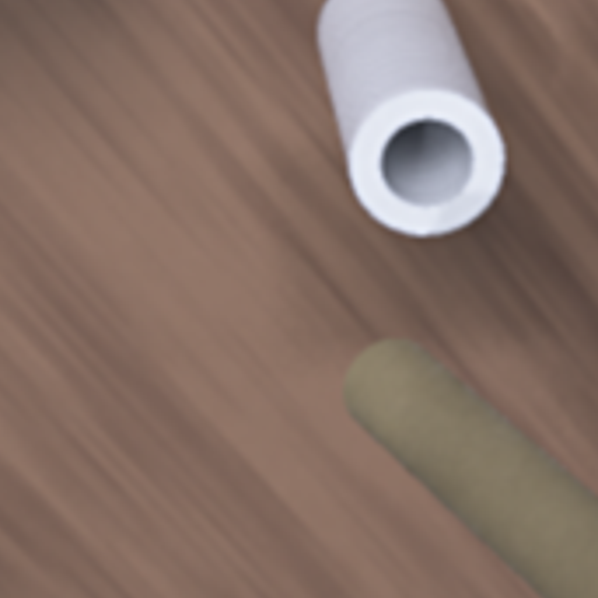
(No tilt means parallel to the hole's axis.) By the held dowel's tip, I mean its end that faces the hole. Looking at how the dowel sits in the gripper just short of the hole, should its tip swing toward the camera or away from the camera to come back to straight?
Its tip should swing 3.7° away from the camera.

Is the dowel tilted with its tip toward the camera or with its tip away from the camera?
It's tilted 3.7° with its tip toward the camera.

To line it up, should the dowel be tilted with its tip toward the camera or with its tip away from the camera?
Tilt it 3.7° with its tip away from the camera.

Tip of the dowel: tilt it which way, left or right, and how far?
17.6° to the right

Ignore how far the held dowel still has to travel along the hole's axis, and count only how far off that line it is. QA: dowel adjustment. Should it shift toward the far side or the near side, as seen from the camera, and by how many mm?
Near side, 1.6 mm

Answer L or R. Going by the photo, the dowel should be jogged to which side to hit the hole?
R

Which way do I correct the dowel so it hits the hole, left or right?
right

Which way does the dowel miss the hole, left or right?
left
